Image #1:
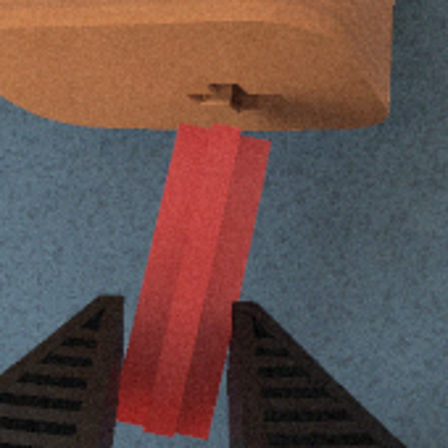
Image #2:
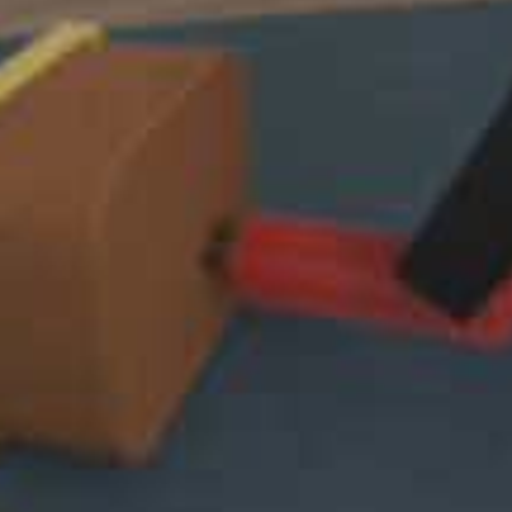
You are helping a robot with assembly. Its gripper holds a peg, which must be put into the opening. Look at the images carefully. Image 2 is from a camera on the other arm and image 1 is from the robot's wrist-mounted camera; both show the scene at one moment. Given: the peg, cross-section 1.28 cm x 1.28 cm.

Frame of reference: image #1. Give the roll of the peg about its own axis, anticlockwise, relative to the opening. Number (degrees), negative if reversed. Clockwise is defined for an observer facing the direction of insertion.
-24.4
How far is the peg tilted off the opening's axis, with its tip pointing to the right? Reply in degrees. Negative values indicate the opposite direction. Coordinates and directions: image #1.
+5.0
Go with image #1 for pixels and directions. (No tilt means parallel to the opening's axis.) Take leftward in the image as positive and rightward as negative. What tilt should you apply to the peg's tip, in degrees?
5.0°
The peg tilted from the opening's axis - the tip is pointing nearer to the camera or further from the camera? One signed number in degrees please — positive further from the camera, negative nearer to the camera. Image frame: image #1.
-2.5
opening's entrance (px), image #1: [238, 100]
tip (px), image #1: [224, 134]
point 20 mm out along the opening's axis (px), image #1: [221, 239]
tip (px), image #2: [243, 254]
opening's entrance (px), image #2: [213, 249]
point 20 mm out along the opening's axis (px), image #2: [340, 262]
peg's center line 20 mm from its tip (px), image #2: [370, 275]
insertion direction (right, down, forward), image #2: [-0.95, -0.08, 0.29]
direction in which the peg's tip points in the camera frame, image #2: [-0.92, -0.12, 0.37]
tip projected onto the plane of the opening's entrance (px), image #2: [211, 251]
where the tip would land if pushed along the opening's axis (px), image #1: [229, 99]
